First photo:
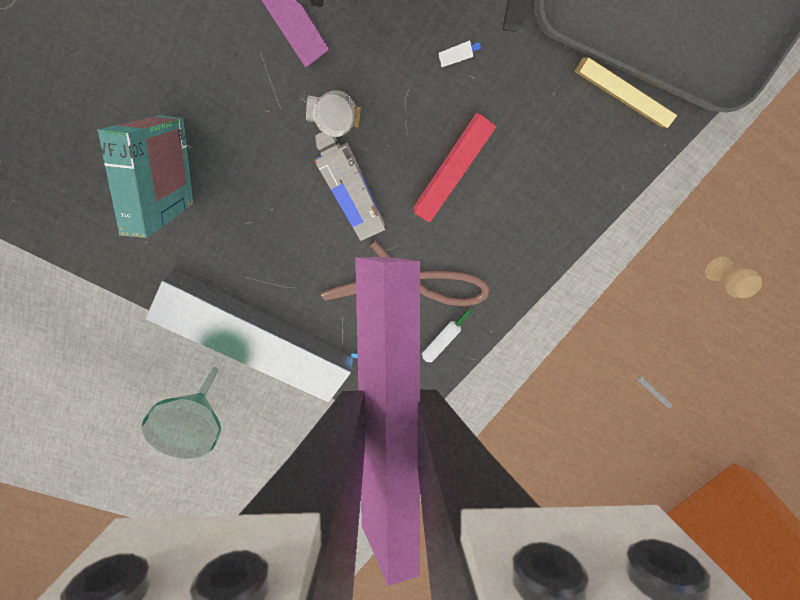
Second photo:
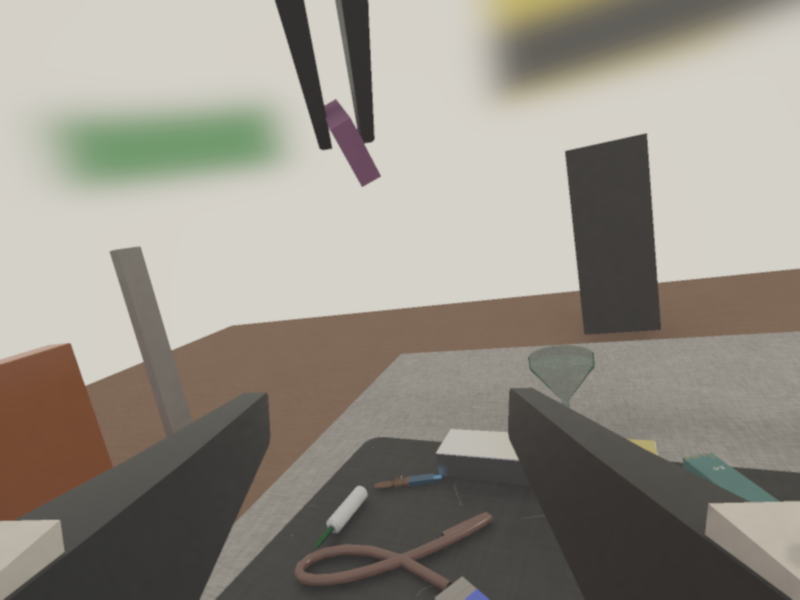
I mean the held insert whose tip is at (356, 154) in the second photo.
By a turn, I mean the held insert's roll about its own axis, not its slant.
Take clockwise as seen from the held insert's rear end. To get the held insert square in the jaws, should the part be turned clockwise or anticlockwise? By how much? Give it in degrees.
20° anticlockwise
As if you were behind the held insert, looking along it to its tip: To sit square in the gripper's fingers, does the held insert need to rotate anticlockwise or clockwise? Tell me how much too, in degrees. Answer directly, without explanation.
20° anticlockwise
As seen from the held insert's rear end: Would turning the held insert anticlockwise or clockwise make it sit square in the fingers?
anticlockwise
